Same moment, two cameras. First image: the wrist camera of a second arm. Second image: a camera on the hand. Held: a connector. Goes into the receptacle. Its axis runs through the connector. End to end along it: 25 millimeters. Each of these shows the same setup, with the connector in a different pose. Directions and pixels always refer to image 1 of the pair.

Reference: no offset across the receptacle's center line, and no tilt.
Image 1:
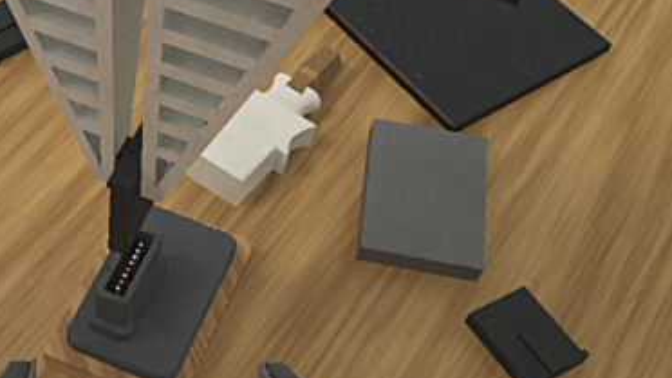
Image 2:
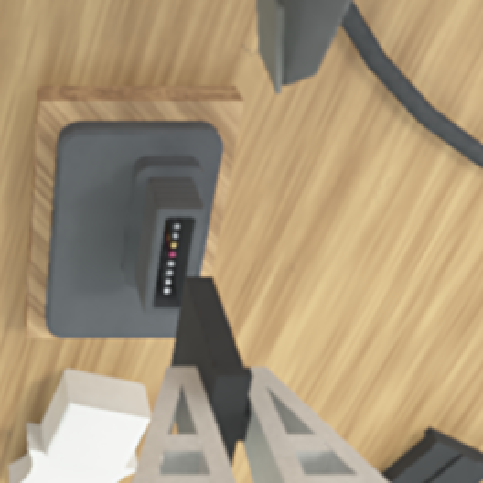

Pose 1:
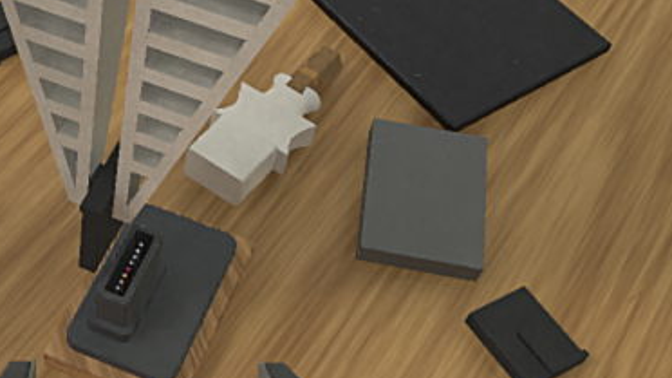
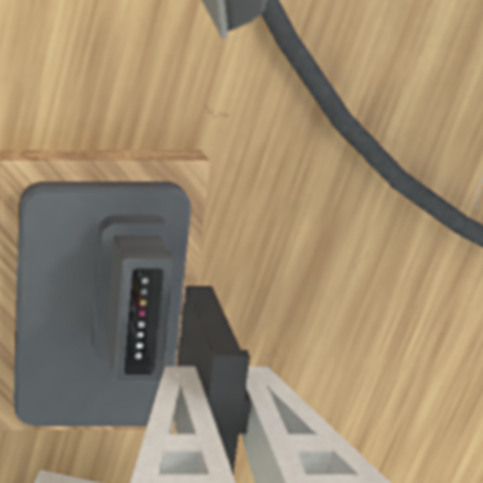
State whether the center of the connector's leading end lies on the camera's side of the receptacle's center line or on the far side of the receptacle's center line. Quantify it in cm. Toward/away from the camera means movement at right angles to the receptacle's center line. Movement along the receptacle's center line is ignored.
0.45 cm to the far side
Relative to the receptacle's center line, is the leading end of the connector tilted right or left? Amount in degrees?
2 deg left
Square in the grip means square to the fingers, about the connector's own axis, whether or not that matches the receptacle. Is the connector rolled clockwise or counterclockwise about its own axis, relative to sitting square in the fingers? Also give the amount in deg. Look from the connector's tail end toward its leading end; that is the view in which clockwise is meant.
0 deg
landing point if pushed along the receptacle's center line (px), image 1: [102, 245]
